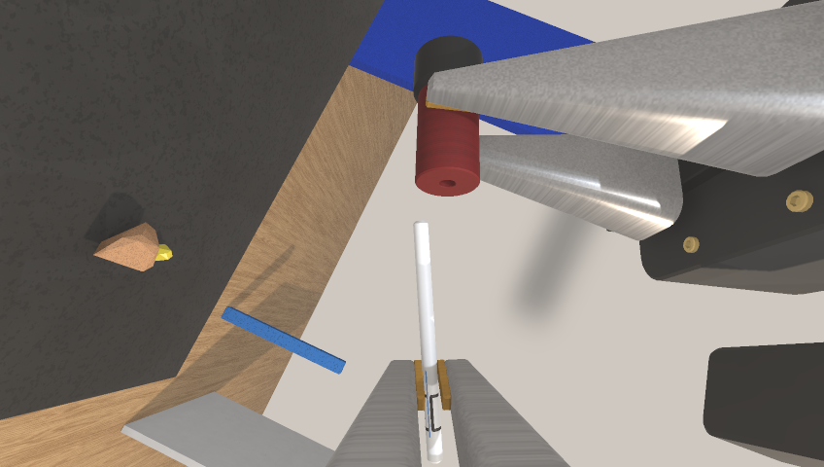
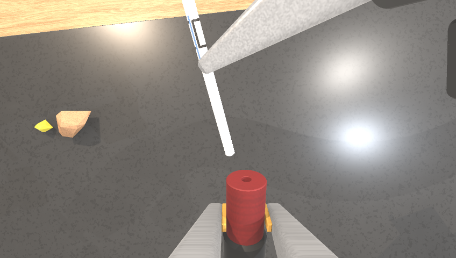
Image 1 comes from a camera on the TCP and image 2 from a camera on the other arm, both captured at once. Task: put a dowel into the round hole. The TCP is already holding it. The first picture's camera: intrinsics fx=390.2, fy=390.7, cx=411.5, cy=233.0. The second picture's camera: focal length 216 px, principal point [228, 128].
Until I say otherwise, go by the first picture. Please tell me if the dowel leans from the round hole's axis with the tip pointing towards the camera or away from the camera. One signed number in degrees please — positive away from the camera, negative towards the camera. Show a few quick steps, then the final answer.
If it were straight, the dowel would be seen about 69° from end-on
It's seen about 83° from end-on
Its rear end leans 83 - 69 = 14° away from the camera, so its tip points towards the camera
Answer: -14
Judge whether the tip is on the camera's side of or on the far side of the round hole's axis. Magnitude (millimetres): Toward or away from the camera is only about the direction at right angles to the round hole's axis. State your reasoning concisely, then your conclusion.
The first picture: tip at [420, 221], round hole at [447, 183]
The second picture: tip at [230, 154], round hole at [246, 179]
Let g be the gap along the axis, d the offset away from the first picture's camera, and s the offset to the right in the first picture
s ≈ -7.1 mm
In the first picture it looks 10.3 mm out along the axis: 0.9 g + 0.44 d + 0.02 s = 10.3
In the second picture it looks -7.4 mm across the axis (right is positive): -0.98 d + 0.19 s = -7.4
Solving: g = 8.6 mm, d = 6.2 mm
Answer: Far side, 6.2 mm
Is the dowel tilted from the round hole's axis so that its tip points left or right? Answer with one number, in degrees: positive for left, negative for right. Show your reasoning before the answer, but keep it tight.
Tip at [420, 221]
50 mm back along its center line: [431, 407]
If it were straight, that would be at [413, 419]
The difference has a component of 17.0 px right
At about 3.97 px/mm, that's 17.0 / 3.97 = 4.3 mm
Its rear end leans asin(4.3 / 50) = 5° that way, so its tip points left
Answer: 5
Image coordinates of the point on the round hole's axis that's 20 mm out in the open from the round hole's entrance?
[446, 255]
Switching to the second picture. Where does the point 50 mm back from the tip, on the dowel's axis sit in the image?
[198, 36]
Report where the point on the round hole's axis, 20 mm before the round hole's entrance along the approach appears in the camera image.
[247, 135]
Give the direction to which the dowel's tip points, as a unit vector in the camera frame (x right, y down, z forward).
[0.23, 0.89, 0.40]
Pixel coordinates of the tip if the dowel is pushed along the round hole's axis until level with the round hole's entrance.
[230, 171]
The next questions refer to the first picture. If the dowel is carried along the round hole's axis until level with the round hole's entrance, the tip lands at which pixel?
[421, 193]
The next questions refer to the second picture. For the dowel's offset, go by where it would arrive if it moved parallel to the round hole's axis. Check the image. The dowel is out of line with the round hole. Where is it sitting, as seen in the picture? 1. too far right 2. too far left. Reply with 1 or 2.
2
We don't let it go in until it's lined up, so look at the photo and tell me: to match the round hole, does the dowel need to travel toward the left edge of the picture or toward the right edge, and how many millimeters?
Toward the right edge, 7.2 mm
